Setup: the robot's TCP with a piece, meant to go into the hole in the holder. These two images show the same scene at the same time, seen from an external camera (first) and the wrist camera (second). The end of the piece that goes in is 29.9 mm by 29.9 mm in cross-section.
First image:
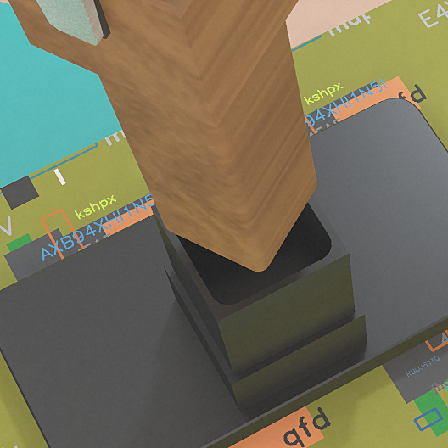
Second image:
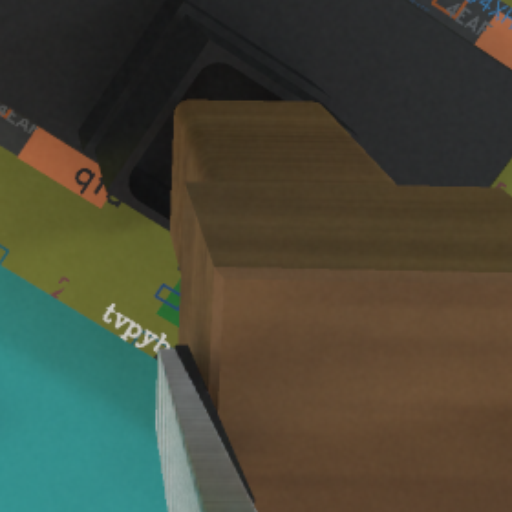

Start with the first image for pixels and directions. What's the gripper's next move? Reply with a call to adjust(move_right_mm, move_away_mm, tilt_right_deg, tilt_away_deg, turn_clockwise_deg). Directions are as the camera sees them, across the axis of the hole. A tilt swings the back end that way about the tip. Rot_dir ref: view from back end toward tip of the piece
adjust(0.4, -1.5, 2, 1, 32)
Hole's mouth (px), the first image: (249, 229)
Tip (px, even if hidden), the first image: (241, 204)
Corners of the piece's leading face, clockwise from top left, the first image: (221, 139), (316, 182), (262, 272), (165, 226)
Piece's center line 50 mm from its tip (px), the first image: (208, 100)
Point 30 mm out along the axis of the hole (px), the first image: (235, 171)
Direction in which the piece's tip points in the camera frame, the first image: [0.04, 0.38, 0.93]
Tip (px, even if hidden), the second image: (246, 173)
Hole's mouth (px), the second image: (232, 164)
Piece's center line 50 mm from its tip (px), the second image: (288, 250)
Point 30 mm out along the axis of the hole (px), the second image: (259, 206)
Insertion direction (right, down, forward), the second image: [-0.01, -0.22, 0.97]
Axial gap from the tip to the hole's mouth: 11.3 mm
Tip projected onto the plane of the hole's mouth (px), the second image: (237, 159)
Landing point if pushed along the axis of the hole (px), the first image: (246, 225)
